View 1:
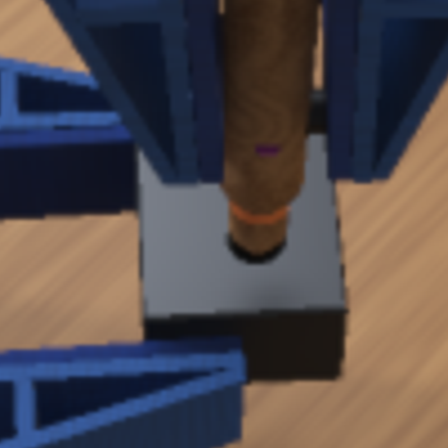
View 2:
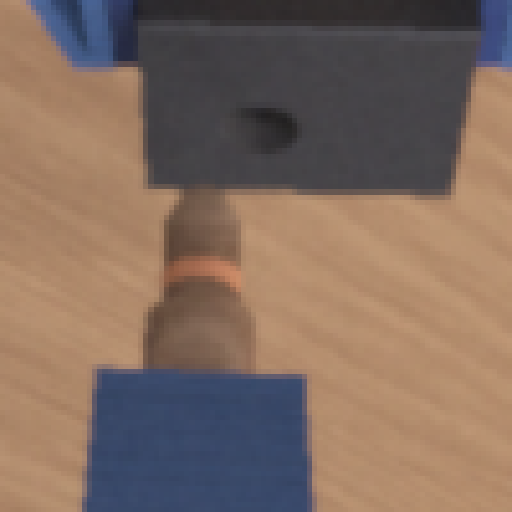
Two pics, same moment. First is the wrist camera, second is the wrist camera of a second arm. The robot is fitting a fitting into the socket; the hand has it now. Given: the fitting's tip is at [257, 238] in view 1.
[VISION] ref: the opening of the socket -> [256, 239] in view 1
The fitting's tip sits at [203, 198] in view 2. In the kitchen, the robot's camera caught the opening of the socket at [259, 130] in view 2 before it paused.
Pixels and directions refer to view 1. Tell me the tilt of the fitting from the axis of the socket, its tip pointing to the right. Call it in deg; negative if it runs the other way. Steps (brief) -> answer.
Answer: Tip at [257, 238]
30 mm back along its center line: [268, 54]
If it were straight, that would be at [256, 54]
The difference has a component of 11.5 px to the right
At about 11.1 px/mm, that's 11.5 / 11.1 = 1.0 mm
Its tail end leans asin(1.0 / 30) = 2° that way, so its tip points to the left
Answer: -2

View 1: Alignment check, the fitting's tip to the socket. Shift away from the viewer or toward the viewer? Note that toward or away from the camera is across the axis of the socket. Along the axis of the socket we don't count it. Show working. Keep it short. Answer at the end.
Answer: View 1: tip at [257, 238], socket at [256, 239]
View 2: tip at [203, 198], socket at [259, 130]
Let g be the gap along the axis, d the offset away from view 1's camera, and s the offset to the right in view 1
s ≈ 0.1 mm
In view 1 it looks 0.1 mm out along the axis: 0.55 g + 0.84 d = 0.1
In view 2 it looks 5.4 mm out along the axis: 0.81 g + 0.04 d + 0.58 s = 5.4
Solving: g = 6.8 mm, d = -4.3 mm
Answer: Away

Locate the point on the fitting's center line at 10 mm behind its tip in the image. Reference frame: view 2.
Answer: [200, 308]

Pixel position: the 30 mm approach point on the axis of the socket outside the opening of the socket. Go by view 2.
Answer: [255, 460]

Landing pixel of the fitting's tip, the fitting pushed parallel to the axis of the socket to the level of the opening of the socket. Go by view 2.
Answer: [205, 128]

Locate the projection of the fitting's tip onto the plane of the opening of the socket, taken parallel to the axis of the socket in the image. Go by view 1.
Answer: [257, 272]
